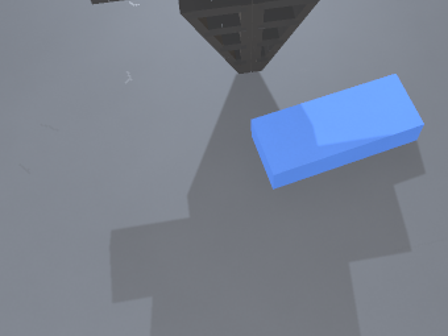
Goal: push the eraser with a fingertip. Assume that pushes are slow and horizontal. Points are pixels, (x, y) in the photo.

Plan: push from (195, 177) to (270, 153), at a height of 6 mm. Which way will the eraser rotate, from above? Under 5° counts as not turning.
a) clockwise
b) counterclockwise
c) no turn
c
